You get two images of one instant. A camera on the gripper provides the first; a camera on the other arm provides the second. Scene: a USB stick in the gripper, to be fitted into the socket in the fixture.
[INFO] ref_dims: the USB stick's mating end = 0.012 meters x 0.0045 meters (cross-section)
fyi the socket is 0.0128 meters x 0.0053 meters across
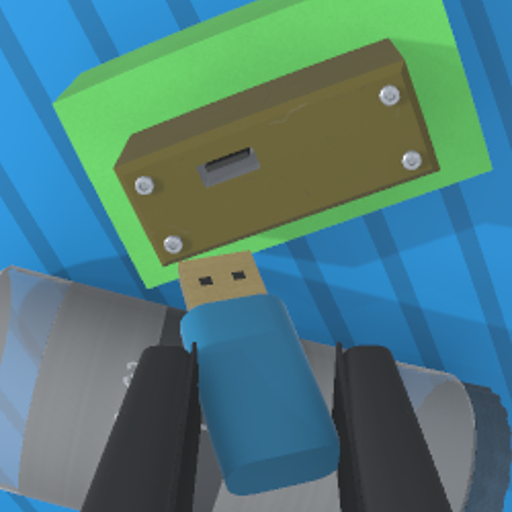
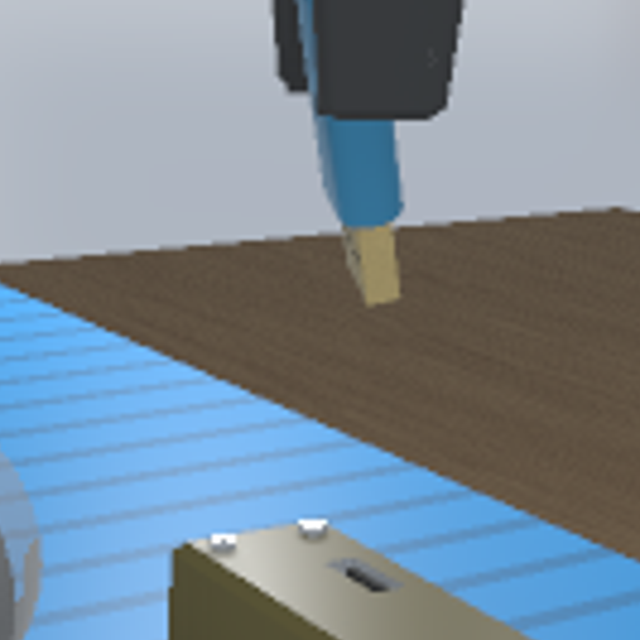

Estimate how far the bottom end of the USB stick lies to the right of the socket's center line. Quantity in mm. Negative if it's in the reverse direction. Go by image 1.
0
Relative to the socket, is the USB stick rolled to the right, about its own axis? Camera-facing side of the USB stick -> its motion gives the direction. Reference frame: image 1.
yes
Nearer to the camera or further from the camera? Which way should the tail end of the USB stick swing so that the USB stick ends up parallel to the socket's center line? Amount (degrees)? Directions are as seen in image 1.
11.4° nearer
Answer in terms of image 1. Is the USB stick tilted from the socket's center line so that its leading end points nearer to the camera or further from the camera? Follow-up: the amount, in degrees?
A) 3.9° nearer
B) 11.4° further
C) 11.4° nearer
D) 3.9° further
C
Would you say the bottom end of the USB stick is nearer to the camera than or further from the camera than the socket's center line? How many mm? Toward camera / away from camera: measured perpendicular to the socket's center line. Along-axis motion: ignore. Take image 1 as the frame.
1 mm further
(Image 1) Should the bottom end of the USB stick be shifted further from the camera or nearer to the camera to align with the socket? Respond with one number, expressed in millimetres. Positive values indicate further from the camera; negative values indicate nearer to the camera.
-1
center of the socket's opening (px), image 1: (228, 167)
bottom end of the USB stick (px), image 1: (214, 265)
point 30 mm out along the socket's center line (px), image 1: (219, 229)
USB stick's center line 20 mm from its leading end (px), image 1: (245, 355)
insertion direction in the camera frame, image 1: [0.03, -0.45, 0.89]
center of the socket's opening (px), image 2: (364, 574)
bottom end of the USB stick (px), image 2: (373, 281)
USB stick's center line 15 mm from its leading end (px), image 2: (360, 179)
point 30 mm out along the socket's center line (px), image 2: (377, 364)
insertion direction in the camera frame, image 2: [-0.03, 0.94, 0.33]
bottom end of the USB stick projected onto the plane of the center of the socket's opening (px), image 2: (356, 574)
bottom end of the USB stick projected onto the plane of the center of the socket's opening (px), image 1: (227, 172)
